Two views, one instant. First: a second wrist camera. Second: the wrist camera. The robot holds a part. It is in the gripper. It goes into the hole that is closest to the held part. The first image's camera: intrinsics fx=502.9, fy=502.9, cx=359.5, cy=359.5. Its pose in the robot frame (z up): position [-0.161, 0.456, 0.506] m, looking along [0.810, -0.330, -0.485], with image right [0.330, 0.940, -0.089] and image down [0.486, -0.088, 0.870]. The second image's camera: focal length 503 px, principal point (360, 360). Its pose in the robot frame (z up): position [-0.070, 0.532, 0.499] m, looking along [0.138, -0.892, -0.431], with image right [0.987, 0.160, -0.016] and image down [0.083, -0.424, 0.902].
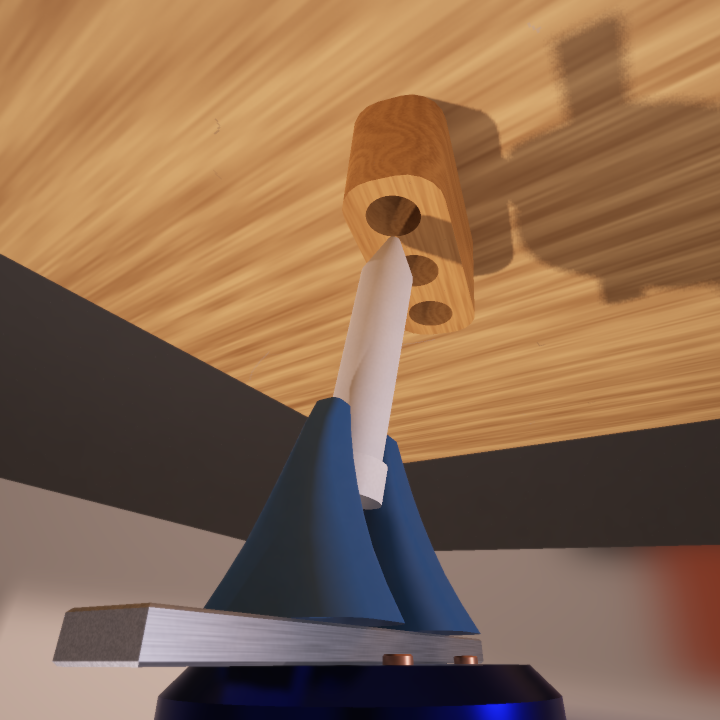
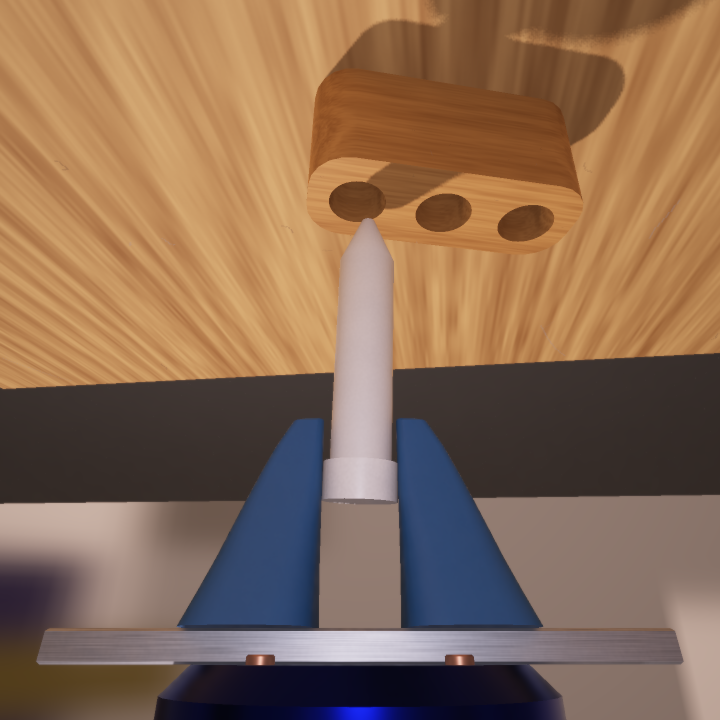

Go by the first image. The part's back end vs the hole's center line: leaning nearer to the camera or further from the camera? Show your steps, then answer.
If it were straight, the part would be seen about 47° from end-on
It's seen about 49° from end-on
Its back end leans 49 - 47 = 2° further from the camera, so its tip points nearer to the camera
Answer: Further

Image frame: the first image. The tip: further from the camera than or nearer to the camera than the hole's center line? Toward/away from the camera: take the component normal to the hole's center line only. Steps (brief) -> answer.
The first image: tip at (393, 240), hole at (393, 217)
The second image: tip at (368, 222), hole at (357, 202)
Let g be the gap along the axis, d the offset away from the first image's camera, and s the offset to the right in the first image
s ≈ 0.8 mm
In the first image it looks 7.0 mm out along the axis: 0.71 g + 0.71 d = 7.0
In the second image it looks 3.3 mm across the axis (right is positive): 0.89 d + 0.46 s = 3.3
Solving: g = 6.6 mm, d = 3.3 mm
Answer: Further
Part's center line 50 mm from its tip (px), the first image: (364, 387)
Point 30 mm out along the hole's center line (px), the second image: (355, 287)
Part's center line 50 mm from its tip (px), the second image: (363, 385)
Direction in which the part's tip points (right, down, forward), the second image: [0.03, -0.94, 0.34]
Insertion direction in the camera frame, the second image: [0.02, -0.90, 0.43]
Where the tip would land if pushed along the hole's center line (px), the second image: (368, 204)
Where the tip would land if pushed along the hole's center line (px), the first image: (395, 224)

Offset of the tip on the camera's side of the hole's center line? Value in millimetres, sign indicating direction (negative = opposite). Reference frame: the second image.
-0.8

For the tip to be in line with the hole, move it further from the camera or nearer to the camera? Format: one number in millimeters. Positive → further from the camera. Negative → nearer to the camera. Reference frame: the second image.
-0.8
